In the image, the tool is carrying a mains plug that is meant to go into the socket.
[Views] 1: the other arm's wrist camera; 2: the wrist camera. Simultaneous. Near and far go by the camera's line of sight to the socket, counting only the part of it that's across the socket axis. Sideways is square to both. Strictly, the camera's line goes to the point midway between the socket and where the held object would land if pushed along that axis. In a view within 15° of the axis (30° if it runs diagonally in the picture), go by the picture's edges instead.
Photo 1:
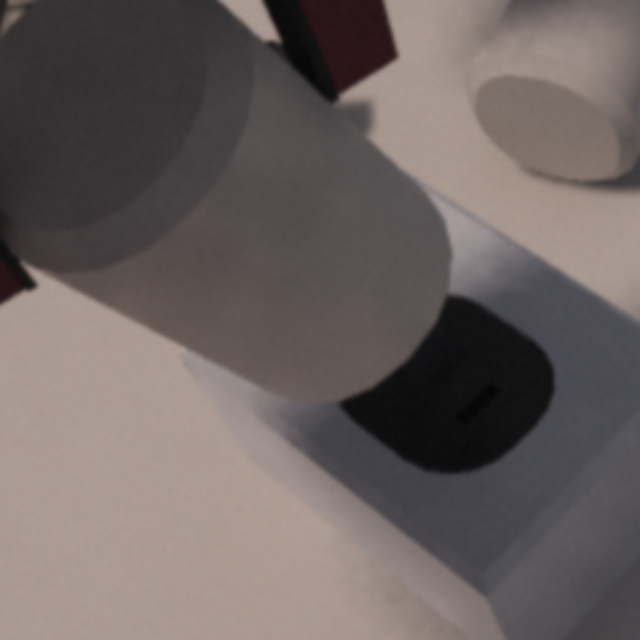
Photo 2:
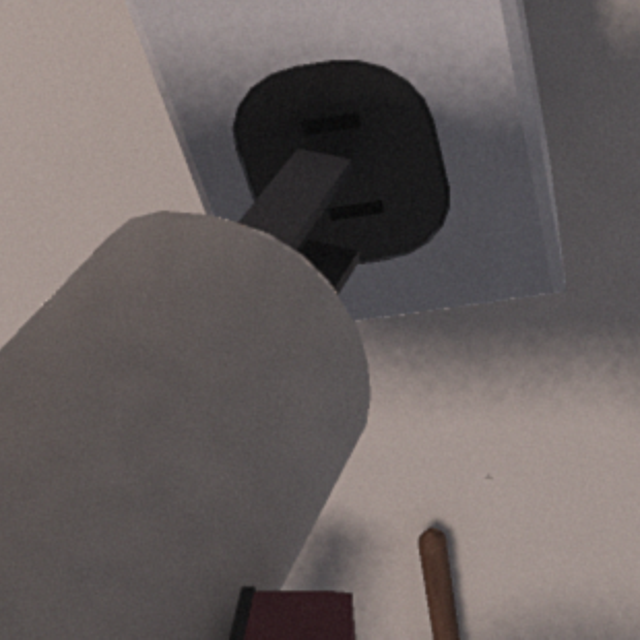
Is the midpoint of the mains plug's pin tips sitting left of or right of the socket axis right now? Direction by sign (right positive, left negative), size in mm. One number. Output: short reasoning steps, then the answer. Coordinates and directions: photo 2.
Leading end at [331, 204], socket at [343, 168]
Gap along the axis ≈ 8.4 mm
Pushed straight in, it lands at [338, 160]
Its miss has a component of 6.4 px left
Scale that way ≈ 8.54 px/mm
Offset = 6.4 / 8.54 = 0.7 mm
Answer: -0.7

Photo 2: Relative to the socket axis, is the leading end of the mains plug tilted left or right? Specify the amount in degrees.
19 degrees right

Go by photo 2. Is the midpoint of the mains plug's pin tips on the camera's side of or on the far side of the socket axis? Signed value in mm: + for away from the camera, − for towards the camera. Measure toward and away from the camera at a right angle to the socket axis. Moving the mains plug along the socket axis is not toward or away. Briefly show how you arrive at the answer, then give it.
Photo 2: leading end at [331, 204], socket at [343, 168]
Photo 1: leading end at [420, 339], socket at [443, 379]
Let g be the gap along the axis, d the offset away from photo 2's camera, and s the offset to the right in photo 2
s ≈ -0.7 mm
In photo 2 it looks 4.1 mm out along the axis: 0.59 g + 0.81 d = 4.1
In photo 1 it looks 5.7 mm out along the axis: 0.59 g - 0.81 d + 0.09 s = 5.7
Solving: g = 8.4 mm, d = -1.0 mm
Answer: -1.0

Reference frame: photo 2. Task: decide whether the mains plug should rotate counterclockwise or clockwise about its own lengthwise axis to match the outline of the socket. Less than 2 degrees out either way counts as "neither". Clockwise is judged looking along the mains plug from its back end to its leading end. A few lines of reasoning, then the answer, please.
Across its leading end, its midline runs from [305, 198] to [357, 210]
Matched to the socket, that would run from [306, 202] to [356, 206]
So it's rolled about 10° clockwise
Answer: counterclockwise

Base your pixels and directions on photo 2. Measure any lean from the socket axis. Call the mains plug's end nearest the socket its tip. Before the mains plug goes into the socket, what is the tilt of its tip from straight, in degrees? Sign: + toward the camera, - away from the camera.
+5°

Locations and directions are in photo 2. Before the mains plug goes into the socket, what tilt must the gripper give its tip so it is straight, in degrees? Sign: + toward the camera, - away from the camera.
-5°
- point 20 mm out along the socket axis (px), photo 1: [407, 286]
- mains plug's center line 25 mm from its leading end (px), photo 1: [311, 261]
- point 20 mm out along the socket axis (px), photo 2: [324, 285]
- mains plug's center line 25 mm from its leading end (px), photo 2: [211, 371]
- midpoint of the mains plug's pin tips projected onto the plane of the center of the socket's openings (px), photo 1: [435, 375]
